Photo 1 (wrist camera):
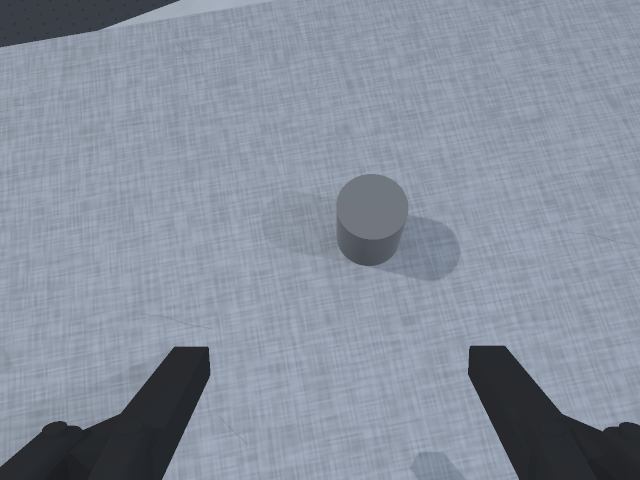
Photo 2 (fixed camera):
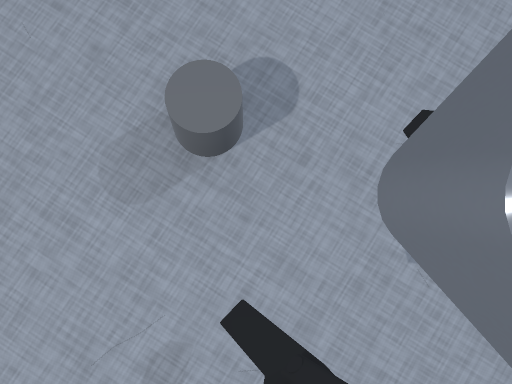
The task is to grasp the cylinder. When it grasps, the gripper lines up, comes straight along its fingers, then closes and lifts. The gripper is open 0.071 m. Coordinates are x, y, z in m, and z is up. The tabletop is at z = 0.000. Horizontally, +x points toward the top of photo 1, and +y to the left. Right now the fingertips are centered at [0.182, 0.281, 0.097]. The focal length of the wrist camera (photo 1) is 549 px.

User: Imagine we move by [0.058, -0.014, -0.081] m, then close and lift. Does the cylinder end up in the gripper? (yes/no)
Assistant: no
